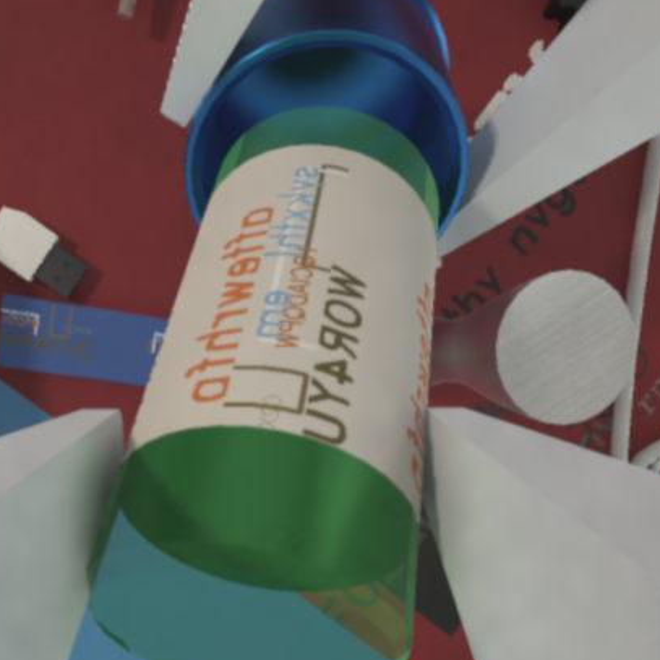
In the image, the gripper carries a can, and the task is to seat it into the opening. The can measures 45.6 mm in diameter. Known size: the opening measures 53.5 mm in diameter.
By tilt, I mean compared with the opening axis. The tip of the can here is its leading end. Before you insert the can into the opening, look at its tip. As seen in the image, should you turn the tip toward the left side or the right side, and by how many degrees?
The left side, 9.1 degrees
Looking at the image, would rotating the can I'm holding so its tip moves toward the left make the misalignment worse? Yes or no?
No
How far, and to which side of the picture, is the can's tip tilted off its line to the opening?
9.1° to the right
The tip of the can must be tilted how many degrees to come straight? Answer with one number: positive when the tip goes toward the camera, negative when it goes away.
-4.4°
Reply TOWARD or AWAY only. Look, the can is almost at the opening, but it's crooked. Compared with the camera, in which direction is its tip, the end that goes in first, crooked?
TOWARD
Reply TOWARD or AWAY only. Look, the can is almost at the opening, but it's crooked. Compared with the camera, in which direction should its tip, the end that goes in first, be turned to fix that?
AWAY
